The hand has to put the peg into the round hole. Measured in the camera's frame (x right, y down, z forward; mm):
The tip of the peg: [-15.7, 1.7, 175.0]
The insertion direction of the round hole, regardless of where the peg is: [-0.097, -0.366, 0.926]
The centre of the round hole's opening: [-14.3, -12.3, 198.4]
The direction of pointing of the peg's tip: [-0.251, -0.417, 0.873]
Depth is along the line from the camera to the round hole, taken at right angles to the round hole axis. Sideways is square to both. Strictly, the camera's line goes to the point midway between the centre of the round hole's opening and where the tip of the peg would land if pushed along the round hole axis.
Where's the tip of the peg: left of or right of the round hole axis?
Left

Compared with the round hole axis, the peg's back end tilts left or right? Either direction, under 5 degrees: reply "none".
Right

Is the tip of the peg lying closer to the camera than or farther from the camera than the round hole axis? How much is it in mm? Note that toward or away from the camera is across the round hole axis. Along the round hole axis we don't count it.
Farther, 4 mm

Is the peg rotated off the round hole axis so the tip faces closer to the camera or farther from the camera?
Closer
